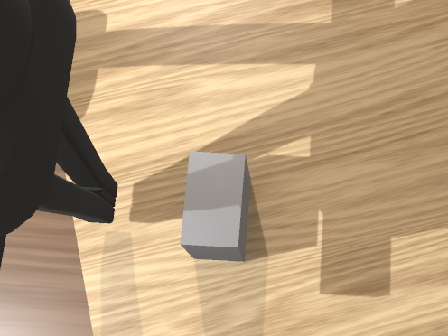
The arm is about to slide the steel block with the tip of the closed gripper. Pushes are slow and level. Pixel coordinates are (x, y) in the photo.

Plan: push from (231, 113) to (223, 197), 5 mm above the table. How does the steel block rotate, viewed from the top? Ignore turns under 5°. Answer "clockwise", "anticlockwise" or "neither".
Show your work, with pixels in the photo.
In the photo, it goes mostly down.
The center of mass is at (218, 209). Projected to the push's height, it's at (221, 216).
The push's line passes through the center of mass.
Pushing down, through the center of mass, slides it with almost no turn.
Answer: neither
